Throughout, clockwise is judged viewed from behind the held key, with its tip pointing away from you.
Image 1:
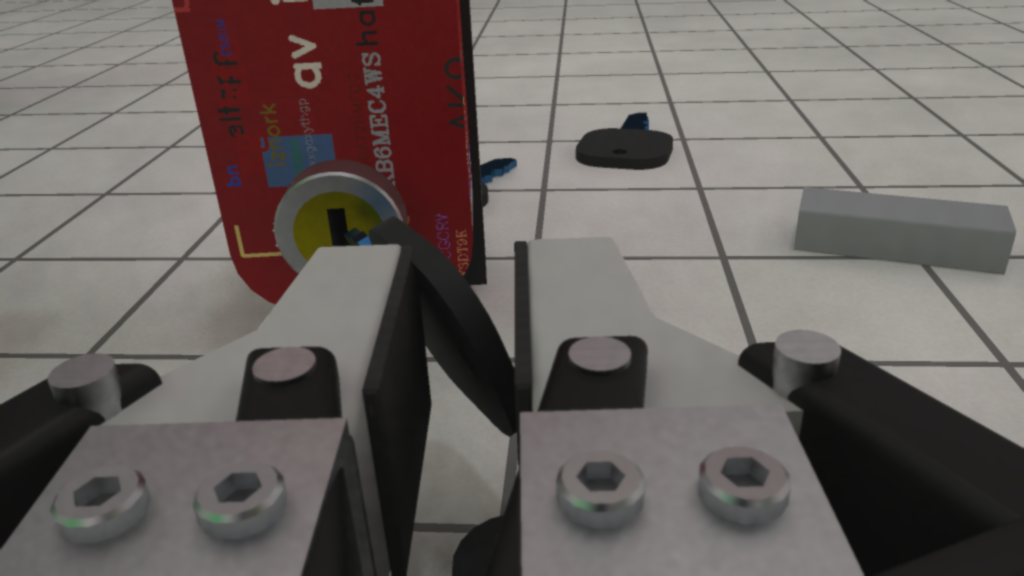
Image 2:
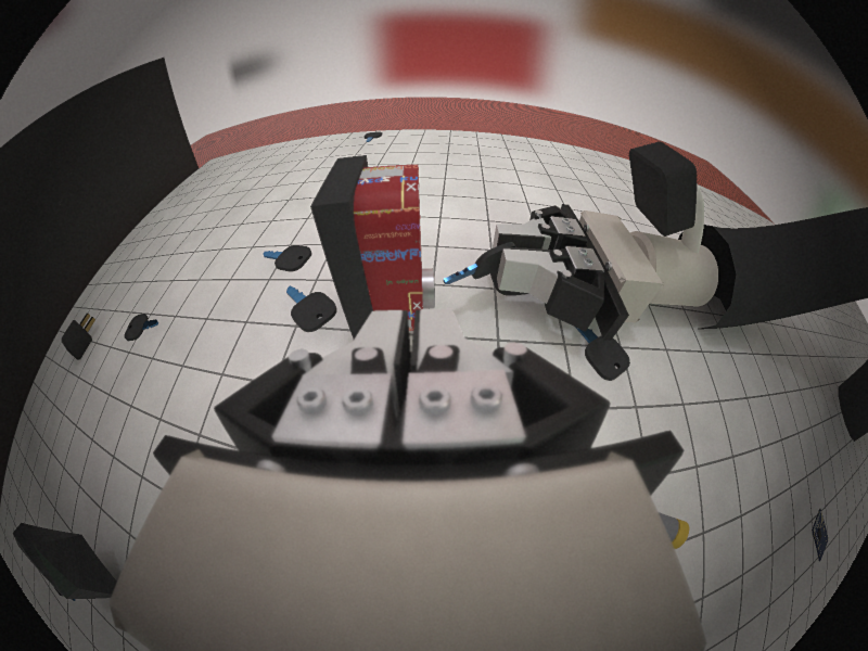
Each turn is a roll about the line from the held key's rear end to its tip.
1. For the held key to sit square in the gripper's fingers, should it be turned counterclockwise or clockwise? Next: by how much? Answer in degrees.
Clockwise, 19°
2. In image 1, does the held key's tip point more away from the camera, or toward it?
Away
